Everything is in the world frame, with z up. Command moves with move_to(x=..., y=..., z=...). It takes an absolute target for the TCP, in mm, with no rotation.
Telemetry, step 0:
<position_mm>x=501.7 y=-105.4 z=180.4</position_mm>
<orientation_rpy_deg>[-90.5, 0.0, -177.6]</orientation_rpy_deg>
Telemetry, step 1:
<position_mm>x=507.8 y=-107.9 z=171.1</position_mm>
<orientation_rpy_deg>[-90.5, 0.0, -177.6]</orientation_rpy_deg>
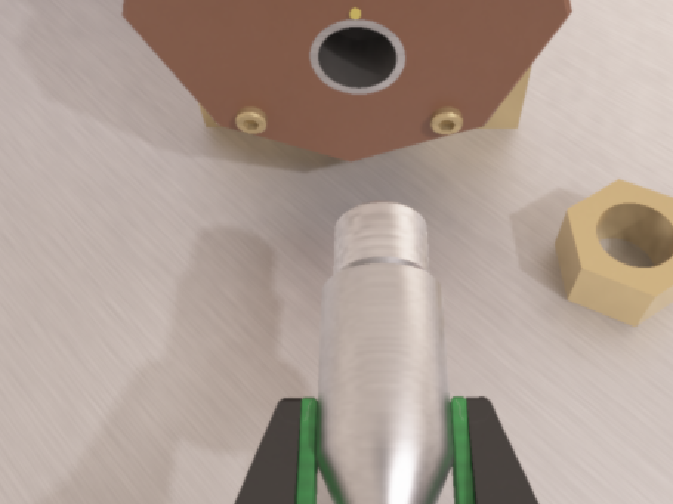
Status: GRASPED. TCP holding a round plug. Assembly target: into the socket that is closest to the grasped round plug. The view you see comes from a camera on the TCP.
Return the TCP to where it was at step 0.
move_to(x=501.7, y=-105.4, z=180.4)
